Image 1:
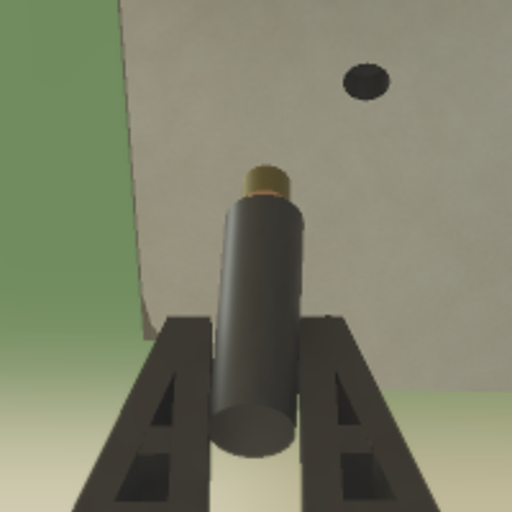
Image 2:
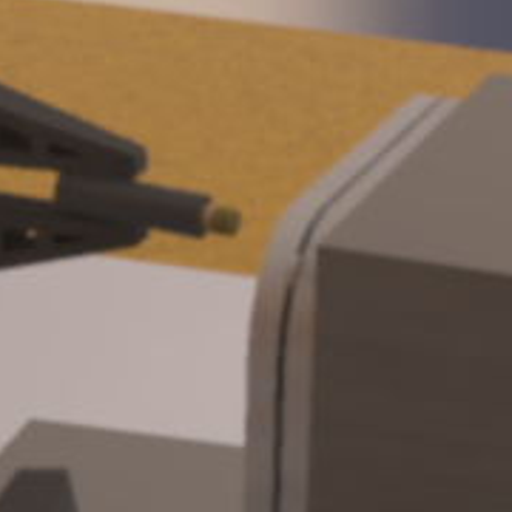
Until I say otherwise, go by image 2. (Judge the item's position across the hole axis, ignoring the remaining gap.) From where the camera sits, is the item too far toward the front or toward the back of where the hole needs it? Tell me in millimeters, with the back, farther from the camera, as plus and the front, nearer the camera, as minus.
-6 mm
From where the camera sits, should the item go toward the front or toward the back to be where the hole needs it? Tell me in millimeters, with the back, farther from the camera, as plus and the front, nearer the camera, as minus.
+6 mm
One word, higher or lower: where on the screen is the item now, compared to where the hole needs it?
higher
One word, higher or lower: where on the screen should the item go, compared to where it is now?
lower
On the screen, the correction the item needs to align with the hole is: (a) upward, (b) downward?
(b) downward
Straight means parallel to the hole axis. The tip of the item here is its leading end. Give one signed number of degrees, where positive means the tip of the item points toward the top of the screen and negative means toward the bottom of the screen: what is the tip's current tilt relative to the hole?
-2
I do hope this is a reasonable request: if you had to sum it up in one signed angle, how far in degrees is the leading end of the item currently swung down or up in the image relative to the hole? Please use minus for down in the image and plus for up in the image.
-2°
